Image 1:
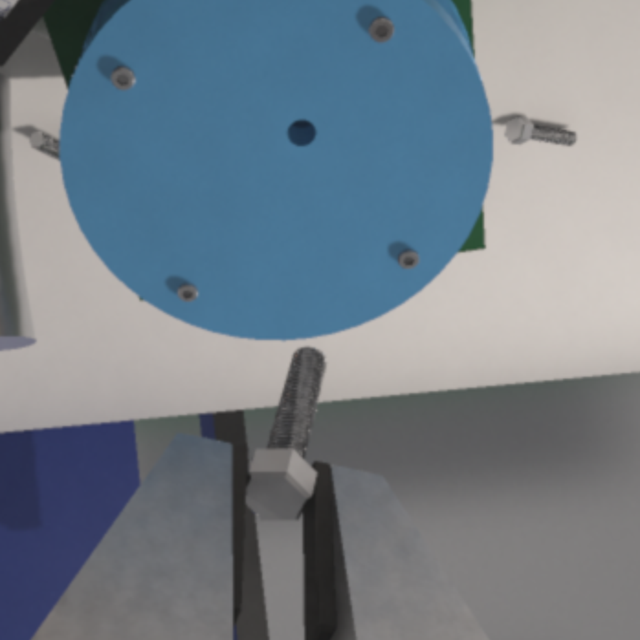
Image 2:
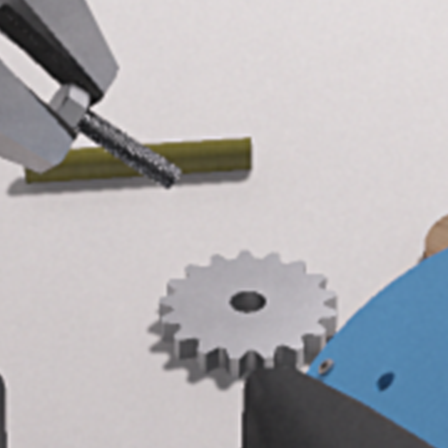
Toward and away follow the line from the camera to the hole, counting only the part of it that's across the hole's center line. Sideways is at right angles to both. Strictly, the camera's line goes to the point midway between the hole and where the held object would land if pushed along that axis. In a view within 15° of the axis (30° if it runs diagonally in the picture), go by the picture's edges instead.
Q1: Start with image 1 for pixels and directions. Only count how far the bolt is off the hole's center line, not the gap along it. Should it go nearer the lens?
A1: Yes
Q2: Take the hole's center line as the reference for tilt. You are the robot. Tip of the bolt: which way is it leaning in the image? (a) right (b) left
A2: a
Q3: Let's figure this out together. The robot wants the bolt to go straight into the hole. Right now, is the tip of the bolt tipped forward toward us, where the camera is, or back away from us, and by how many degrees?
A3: Back away from us, 4 degrees.
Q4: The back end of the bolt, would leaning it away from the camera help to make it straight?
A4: Yes
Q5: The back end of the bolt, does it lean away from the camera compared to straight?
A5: No
